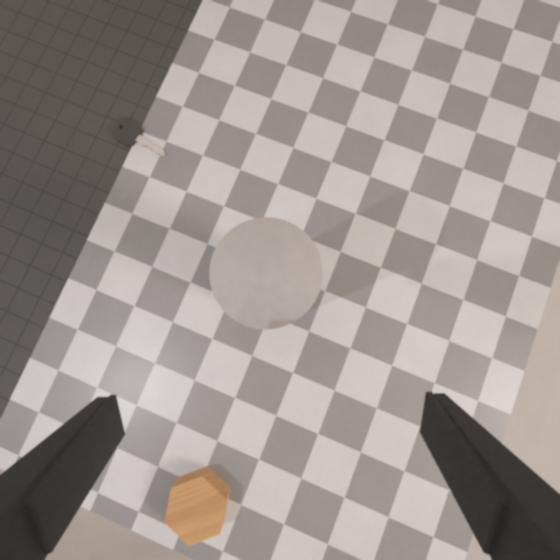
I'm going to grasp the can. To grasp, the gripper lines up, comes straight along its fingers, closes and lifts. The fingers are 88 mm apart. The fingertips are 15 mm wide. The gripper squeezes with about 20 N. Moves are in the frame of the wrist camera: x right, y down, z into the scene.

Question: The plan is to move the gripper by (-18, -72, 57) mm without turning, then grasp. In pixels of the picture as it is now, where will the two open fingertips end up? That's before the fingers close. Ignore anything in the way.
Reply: (146, 213) and (328, 209)

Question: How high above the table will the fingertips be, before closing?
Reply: 133 mm

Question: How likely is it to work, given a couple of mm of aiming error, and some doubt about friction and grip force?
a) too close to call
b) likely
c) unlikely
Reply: c

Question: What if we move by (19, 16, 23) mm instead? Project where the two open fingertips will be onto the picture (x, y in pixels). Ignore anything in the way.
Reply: (204, 430) and (444, 428)

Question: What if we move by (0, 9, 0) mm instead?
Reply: (121, 443) and (421, 442)

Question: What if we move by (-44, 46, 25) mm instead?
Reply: (39, 506) and (271, 506)

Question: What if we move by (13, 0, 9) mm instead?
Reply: (177, 401) and (449, 399)

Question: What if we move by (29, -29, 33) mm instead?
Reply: (236, 307) and (456, 303)

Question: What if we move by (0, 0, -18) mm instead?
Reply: (81, 448) and (458, 445)
